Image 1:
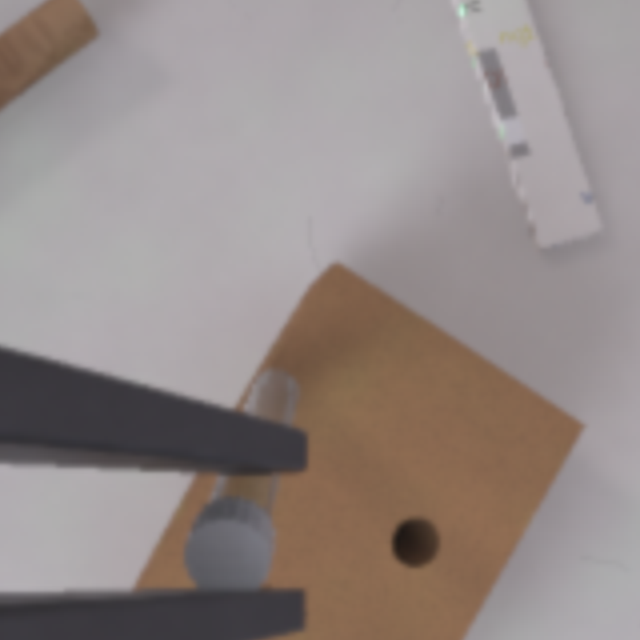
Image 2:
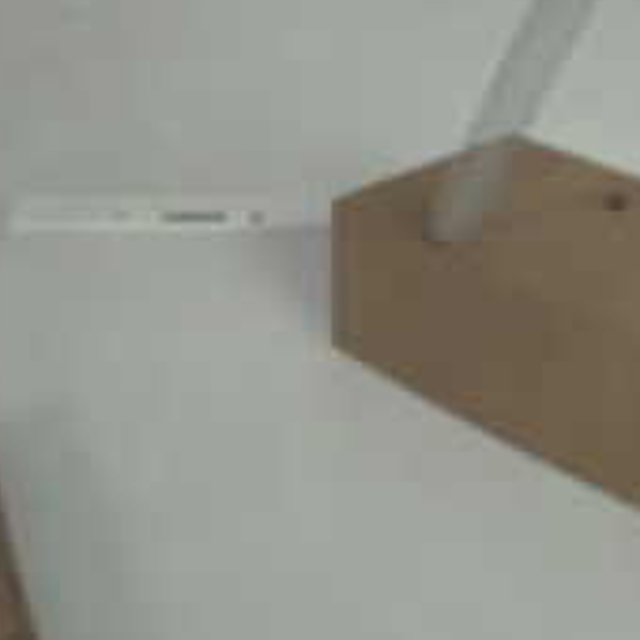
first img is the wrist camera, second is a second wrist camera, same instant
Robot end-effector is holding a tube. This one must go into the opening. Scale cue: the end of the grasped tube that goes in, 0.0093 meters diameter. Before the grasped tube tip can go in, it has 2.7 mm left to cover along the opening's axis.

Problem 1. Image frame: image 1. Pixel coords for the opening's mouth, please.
[415, 542]
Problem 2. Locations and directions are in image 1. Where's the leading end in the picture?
[275, 390]
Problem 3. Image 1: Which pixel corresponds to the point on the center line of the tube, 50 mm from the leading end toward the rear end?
[247, 485]
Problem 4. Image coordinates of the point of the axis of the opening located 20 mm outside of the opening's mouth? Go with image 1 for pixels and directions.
[441, 554]
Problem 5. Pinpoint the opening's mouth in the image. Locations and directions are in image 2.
[605, 201]
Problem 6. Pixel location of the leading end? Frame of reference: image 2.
[449, 229]
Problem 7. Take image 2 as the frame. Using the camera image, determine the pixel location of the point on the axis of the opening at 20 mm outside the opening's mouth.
[618, 118]
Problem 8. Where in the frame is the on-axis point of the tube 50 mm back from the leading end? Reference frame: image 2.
[558, 12]
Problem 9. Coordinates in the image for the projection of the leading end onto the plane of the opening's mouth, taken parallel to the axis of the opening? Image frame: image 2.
[448, 242]
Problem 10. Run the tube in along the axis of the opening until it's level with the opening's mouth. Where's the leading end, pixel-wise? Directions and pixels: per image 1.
[274, 390]
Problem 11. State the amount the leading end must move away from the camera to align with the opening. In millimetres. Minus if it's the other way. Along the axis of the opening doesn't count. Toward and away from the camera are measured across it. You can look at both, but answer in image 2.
29.3
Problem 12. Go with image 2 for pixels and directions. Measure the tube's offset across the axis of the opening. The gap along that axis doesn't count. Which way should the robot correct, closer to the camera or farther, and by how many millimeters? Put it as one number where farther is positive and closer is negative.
+29.3 mm
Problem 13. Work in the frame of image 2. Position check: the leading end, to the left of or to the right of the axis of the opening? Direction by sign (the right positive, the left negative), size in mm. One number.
-31.6
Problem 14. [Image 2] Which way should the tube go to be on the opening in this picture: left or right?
right
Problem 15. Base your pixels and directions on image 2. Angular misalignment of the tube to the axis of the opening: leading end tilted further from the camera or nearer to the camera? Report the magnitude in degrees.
further, 11 degrees
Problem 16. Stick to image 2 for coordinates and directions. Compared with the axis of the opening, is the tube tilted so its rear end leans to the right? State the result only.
yes
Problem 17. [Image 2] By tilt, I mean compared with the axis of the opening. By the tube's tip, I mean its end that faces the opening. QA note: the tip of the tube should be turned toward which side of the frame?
Right
